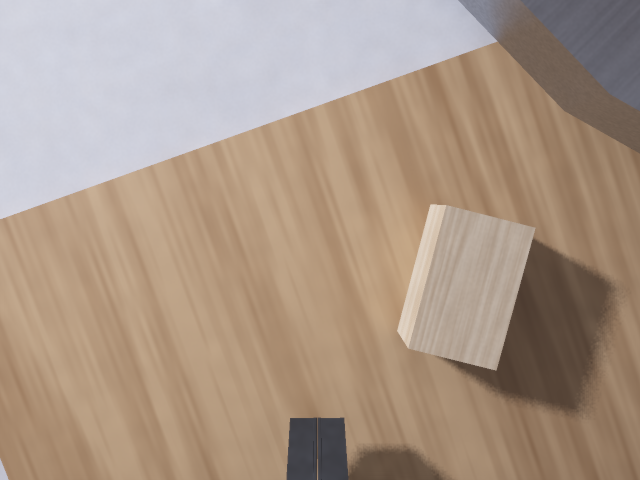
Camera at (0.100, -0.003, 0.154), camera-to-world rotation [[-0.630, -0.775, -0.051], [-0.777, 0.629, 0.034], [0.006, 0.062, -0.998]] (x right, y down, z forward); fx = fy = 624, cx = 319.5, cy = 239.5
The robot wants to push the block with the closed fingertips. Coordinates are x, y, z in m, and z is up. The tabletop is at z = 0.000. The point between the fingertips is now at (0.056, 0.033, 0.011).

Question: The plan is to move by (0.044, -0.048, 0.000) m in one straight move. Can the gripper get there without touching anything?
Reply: Yes

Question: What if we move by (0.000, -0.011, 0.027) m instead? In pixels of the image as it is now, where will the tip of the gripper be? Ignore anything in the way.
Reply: (361, 461)

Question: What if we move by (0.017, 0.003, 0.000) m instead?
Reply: (262, 396)

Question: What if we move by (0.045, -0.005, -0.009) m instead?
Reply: (218, 277)
